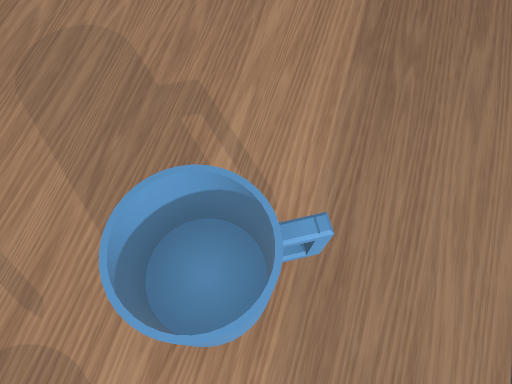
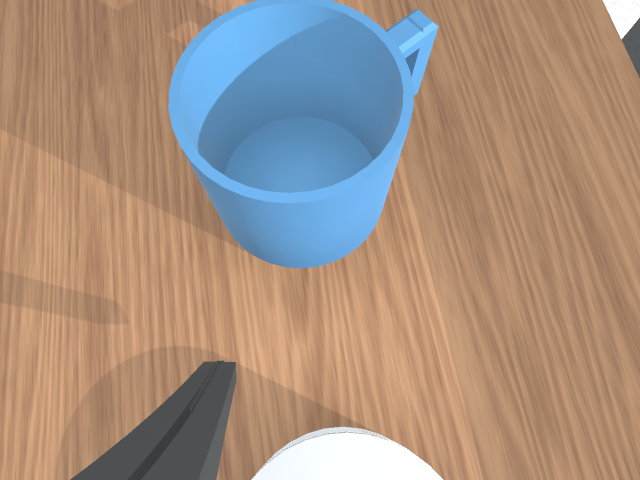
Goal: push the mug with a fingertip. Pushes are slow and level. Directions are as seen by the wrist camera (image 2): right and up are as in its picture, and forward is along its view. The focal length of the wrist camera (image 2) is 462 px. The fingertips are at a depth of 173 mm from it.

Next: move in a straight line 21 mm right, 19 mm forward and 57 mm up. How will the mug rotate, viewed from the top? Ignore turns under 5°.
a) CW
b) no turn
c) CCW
b

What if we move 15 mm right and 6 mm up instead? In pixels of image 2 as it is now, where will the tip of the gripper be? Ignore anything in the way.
[261, 354]

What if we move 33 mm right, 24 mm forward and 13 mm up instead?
[311, 323]

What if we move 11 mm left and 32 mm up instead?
[192, 284]
